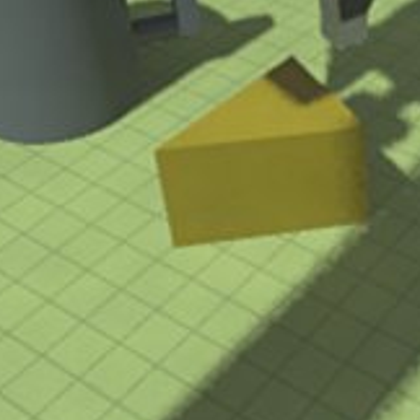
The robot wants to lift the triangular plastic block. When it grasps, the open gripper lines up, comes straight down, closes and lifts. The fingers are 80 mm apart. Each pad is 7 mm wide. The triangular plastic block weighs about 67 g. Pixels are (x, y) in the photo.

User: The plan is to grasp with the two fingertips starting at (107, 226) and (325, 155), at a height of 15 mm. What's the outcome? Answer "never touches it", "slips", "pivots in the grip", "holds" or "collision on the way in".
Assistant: collision on the way in
